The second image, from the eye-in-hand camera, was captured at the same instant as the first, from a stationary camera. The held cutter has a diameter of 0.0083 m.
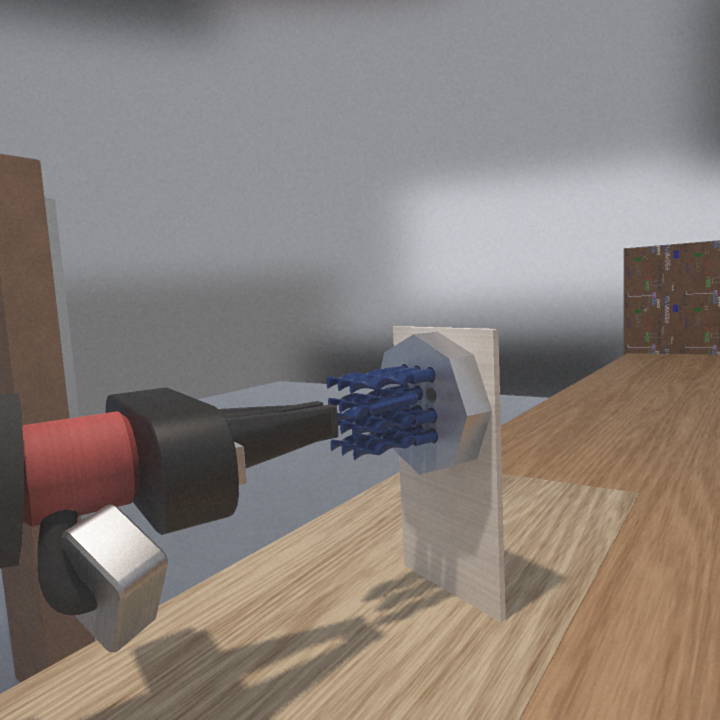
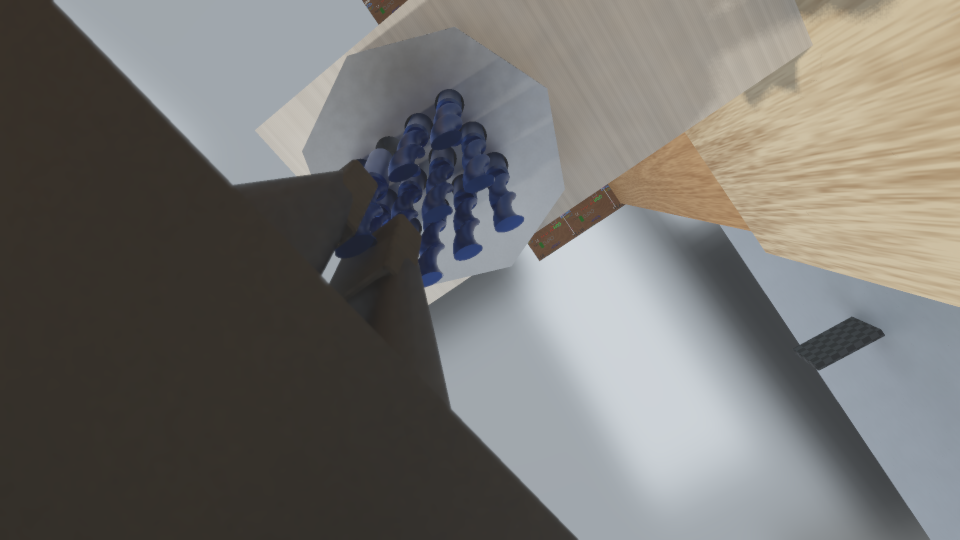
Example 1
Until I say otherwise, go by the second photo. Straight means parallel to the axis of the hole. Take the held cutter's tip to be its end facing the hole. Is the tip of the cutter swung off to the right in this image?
No.

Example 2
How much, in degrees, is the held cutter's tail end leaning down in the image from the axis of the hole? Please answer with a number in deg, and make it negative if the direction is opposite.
-2

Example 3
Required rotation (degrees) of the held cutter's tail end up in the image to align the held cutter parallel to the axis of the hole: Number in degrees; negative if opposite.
-2
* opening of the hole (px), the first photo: (431, 395)
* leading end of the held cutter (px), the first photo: (414, 396)
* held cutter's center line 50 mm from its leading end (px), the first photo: (348, 415)
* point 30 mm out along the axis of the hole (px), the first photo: (394, 401)
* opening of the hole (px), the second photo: (389, 150)
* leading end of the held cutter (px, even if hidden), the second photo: (381, 160)
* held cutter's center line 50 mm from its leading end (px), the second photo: (368, 201)
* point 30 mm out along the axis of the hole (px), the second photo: (378, 172)
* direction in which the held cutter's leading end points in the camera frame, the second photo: [-0.11, -0.39, 0.91]
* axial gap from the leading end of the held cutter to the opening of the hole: 14 mm
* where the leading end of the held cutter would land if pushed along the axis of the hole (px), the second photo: (386, 150)
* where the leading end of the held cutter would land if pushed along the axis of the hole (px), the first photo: (431, 393)
